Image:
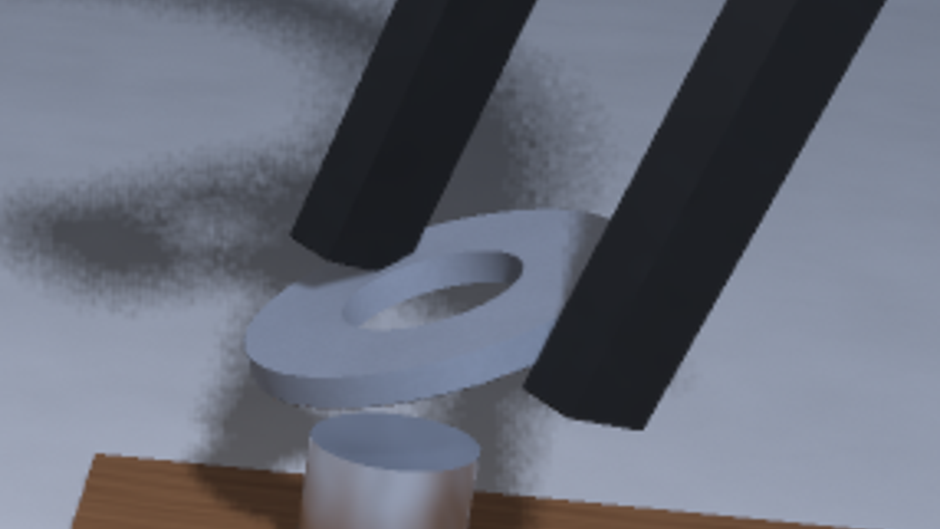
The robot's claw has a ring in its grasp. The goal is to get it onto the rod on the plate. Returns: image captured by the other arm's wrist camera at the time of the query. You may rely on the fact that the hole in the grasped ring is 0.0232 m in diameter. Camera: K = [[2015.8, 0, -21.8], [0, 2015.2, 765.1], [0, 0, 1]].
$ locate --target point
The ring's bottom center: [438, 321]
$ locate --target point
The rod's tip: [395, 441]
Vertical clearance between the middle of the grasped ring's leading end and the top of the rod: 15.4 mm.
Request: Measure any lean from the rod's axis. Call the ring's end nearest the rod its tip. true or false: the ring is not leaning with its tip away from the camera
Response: false

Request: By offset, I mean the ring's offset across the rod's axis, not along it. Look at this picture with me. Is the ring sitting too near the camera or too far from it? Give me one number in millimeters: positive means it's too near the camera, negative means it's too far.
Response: -3.5 mm

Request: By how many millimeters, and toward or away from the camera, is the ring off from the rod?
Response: 3.5 mm away from the camera.

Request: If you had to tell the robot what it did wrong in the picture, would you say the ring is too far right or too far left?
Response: I'd say it's too far right.

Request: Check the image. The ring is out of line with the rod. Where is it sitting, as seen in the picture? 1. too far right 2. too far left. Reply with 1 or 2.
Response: 1

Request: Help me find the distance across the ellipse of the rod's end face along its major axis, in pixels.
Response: 171 px

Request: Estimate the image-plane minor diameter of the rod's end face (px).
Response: 56 px

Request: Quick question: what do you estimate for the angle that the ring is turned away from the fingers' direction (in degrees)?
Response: 40°

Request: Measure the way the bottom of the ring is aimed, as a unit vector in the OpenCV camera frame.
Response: [0.32, 0.82, 0.48]

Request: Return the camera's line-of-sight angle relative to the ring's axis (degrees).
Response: 69°

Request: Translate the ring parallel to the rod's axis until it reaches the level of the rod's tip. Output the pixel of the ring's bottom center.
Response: [420, 435]

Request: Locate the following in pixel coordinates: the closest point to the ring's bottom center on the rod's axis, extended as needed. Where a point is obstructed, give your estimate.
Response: [412, 326]

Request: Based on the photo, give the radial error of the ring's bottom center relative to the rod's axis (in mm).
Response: 4.7 mm
